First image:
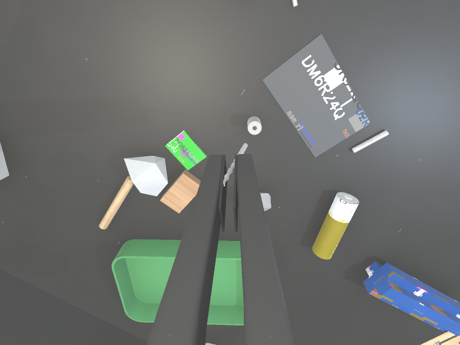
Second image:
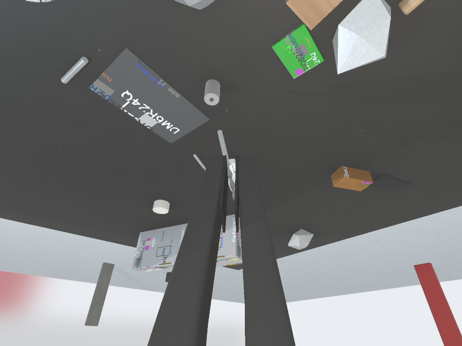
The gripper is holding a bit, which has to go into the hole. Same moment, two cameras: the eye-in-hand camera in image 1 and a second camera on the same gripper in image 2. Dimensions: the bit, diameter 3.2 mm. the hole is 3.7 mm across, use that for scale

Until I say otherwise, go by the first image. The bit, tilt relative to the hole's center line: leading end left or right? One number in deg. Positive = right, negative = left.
12

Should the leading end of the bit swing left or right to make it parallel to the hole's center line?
Left

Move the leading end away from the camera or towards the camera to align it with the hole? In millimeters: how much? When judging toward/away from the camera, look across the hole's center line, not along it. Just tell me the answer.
Towards, 1 mm
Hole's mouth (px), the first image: [254, 128]
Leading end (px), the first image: [245, 145]
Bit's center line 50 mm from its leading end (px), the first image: [226, 177]
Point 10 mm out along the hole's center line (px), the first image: [255, 131]
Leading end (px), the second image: [219, 131]
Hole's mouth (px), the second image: [211, 99]
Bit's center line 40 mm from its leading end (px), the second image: [231, 179]
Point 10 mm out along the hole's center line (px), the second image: [210, 108]
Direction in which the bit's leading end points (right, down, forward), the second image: [-0.20, -0.79, 0.58]
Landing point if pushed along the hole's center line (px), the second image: [221, 97]
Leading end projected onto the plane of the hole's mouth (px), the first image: [245, 130]

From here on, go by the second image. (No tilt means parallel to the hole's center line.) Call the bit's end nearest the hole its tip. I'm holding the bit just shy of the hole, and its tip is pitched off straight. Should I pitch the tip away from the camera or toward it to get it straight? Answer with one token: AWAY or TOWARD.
TOWARD
